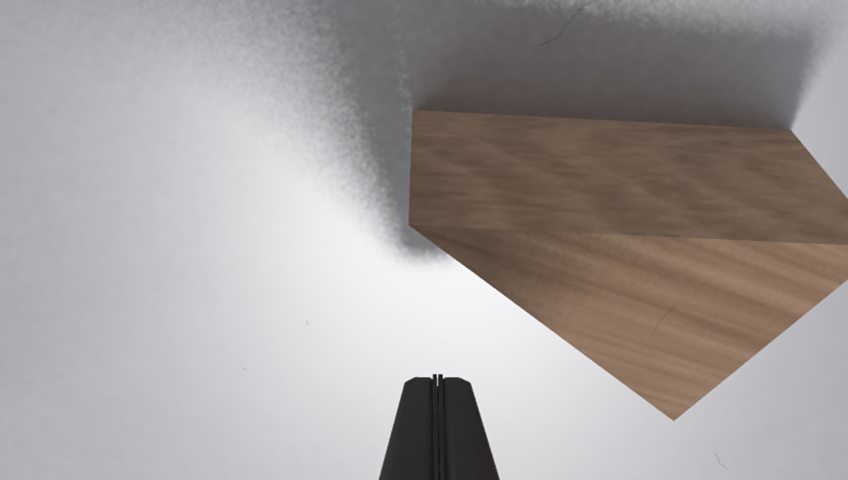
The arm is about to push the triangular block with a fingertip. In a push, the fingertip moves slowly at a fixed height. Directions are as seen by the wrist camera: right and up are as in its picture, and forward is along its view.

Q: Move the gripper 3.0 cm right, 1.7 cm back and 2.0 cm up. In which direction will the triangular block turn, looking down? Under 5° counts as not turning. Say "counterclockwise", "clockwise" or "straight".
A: straight

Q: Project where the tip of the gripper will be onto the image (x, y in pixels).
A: [619, 297]

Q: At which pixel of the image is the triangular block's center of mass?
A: [635, 243]
